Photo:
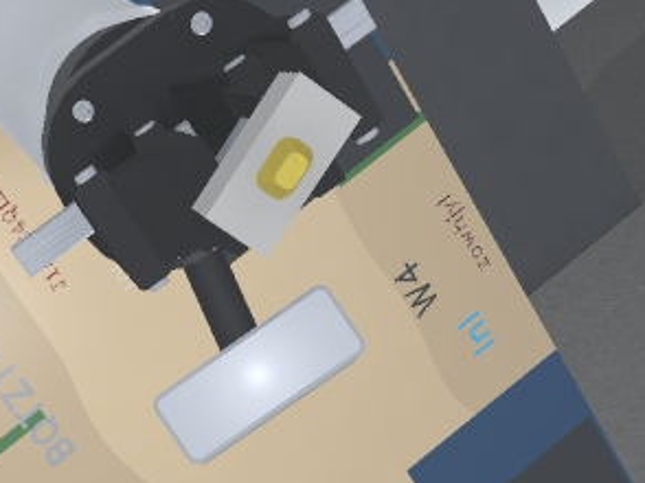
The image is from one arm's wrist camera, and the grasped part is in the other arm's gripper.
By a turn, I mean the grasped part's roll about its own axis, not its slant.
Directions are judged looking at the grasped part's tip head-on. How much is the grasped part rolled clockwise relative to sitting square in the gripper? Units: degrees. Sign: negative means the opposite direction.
-22

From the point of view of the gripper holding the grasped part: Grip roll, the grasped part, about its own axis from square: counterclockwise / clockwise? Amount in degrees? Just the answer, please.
22° clockwise

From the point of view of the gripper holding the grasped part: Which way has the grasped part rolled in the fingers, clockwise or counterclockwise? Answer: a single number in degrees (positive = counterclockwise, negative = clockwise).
-22

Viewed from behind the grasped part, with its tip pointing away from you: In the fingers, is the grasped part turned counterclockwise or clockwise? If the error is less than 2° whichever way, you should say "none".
Clockwise

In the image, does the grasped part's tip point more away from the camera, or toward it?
Toward
